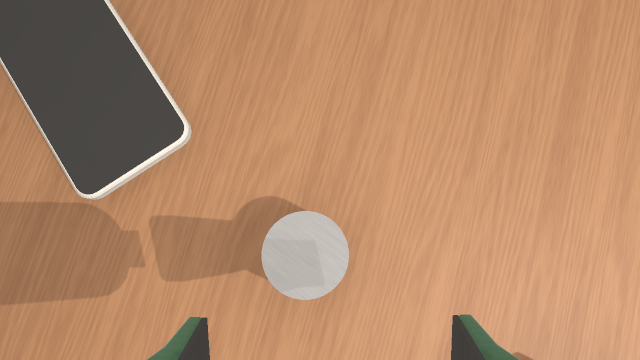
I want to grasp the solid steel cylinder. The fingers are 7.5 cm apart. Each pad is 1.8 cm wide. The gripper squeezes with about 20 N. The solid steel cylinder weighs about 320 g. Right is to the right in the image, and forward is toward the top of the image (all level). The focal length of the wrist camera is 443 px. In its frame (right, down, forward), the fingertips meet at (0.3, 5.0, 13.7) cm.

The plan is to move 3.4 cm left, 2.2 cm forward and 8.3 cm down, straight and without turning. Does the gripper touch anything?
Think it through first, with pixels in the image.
Path of the gripper's tip: (329, 342) to (260, 266)
Height above the table: 9.9 cm to 1.6 cm
After 7.9 cm, a finger hits the solid steel cylinder at (347, 263).
Answer: Yes.

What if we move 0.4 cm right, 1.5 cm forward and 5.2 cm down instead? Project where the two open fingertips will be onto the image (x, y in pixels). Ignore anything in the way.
(252, 283) and (426, 282)

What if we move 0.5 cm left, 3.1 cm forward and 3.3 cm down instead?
(222, 245) and (412, 243)

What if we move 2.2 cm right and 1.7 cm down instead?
(284, 335) and (501, 333)
